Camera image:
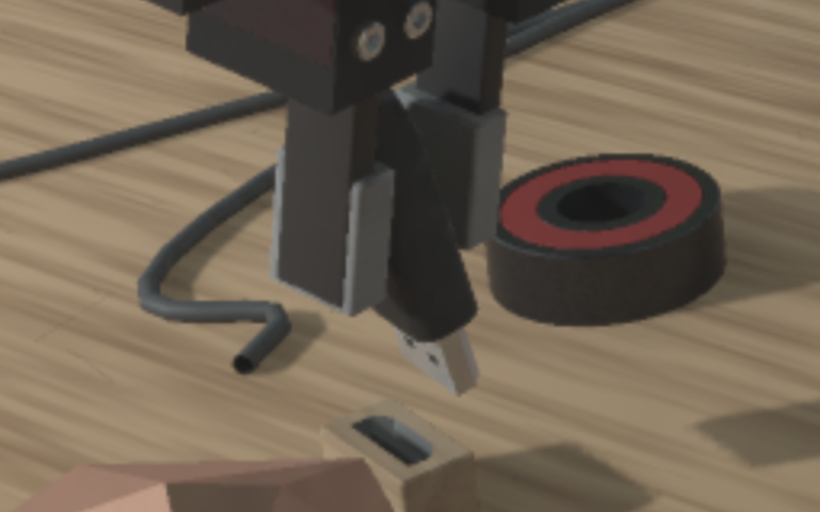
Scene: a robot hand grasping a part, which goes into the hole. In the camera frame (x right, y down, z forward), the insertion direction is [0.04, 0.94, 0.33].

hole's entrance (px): (396, 438)
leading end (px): (445, 368)
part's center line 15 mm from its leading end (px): (412, 271)
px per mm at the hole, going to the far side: 3.9
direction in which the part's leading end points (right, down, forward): [0.19, 0.88, 0.44]
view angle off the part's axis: 58 degrees
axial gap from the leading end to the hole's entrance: 0.0065 m
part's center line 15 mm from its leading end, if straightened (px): (433, 262)
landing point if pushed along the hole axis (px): (451, 413)
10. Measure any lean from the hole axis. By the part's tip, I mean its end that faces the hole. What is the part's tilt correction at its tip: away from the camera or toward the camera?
The tip needs 5° toward the camera.
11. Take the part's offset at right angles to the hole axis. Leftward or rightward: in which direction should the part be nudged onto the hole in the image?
Leftward
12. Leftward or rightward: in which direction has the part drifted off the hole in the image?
Rightward
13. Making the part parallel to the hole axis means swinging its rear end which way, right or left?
right
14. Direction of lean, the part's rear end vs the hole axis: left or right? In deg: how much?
10 degrees left
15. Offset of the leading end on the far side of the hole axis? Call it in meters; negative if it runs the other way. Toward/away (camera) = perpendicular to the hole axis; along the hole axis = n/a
+0.0040
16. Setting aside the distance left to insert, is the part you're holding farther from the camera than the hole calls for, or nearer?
Farther
